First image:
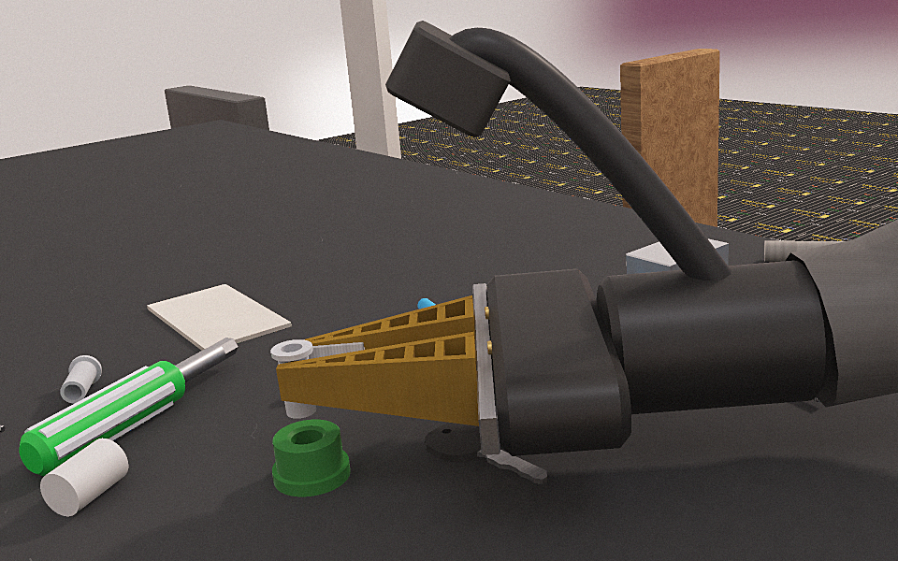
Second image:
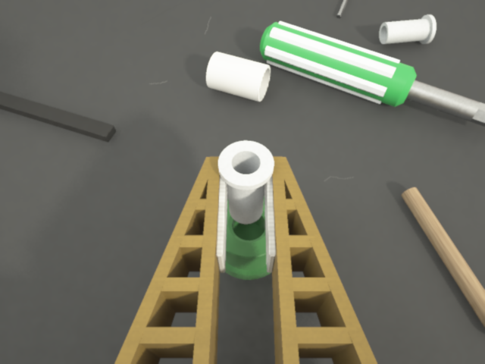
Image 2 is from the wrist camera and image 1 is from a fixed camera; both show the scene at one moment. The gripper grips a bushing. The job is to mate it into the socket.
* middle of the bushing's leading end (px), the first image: (301, 411)
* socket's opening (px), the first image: (306, 434)
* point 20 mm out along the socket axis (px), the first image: (299, 388)
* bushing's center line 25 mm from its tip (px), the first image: (292, 351)
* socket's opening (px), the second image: (248, 223)
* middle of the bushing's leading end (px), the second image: (246, 208)
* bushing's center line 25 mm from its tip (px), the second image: (246, 165)
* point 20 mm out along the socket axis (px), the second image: (249, 195)
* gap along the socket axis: 10.8 mm
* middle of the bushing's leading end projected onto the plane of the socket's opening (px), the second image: (246, 222)
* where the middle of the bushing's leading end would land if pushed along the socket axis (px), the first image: (305, 436)
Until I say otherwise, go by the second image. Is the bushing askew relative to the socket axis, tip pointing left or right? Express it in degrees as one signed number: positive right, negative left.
0.0
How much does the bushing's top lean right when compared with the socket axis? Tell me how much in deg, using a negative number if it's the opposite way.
0.0
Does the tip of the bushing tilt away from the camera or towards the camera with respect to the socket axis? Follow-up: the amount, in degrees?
towards, 0.7°
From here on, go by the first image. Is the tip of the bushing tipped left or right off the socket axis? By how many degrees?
right, 0.7°
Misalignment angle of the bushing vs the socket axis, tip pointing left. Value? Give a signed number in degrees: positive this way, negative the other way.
-0.7
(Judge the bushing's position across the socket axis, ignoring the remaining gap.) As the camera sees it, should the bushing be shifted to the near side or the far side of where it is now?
the far side
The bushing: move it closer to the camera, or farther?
Farther
